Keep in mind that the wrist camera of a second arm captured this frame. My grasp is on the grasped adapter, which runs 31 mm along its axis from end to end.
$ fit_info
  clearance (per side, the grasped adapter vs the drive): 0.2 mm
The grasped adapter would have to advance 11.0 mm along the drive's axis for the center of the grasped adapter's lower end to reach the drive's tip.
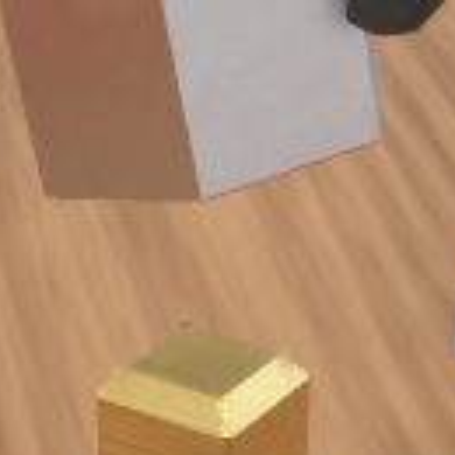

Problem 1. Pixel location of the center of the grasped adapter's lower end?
(219, 142)

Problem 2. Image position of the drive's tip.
(203, 361)

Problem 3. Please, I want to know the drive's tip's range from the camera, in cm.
18.8 cm

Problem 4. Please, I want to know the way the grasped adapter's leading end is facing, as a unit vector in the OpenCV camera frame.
[0.19, 0.83, 0.53]

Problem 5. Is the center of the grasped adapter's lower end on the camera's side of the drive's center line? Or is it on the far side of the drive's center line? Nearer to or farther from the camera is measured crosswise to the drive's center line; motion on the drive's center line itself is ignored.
far side

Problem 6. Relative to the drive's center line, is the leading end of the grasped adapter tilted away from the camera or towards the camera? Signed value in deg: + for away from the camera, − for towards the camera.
-7

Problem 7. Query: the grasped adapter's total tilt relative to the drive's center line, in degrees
13 degrees
